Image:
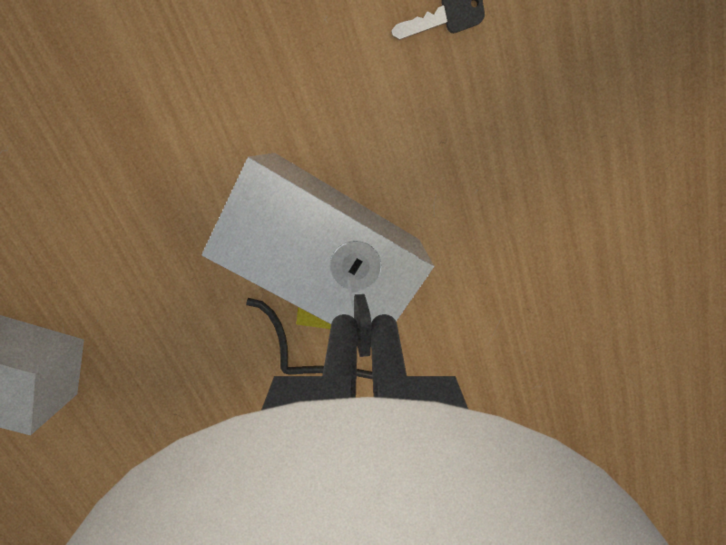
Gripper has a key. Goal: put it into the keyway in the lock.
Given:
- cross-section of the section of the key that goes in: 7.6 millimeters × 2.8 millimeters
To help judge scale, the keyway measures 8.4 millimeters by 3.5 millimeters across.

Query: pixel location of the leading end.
(350, 277)

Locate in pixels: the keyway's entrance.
(355, 266)

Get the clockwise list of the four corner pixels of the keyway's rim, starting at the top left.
(356, 257), (363, 261), (354, 275), (348, 271)

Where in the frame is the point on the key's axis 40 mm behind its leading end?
(362, 327)

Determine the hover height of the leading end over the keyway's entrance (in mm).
8.3 mm

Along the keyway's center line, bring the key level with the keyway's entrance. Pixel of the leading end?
(350, 272)

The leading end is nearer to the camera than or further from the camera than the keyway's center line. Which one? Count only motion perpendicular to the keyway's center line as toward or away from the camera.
further

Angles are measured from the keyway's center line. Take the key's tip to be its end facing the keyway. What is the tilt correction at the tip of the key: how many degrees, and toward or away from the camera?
7° away from the camera

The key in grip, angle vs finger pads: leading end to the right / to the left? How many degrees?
left, 8°

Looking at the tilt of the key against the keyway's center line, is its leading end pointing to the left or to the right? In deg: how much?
left, 9°

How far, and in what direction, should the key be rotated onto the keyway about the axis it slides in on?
31 degrees clockwise

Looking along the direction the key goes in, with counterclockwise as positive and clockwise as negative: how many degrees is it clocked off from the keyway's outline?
31°
